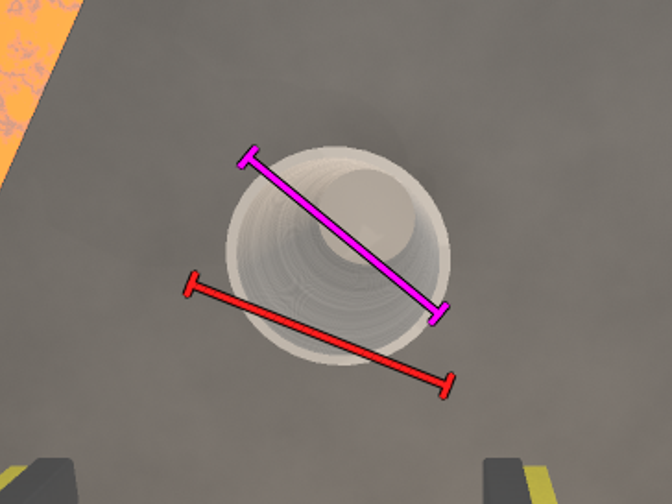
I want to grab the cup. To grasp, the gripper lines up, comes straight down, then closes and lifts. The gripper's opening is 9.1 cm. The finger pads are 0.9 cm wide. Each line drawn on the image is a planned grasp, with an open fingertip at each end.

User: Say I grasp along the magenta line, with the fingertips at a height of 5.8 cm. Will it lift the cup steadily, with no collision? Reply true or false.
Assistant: true
